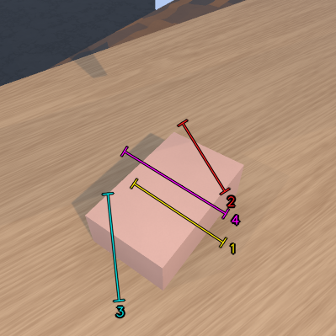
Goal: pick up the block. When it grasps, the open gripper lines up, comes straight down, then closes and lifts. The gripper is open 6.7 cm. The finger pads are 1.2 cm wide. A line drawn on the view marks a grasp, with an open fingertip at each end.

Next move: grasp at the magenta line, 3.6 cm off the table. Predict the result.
The fingers miss it, and close on air.
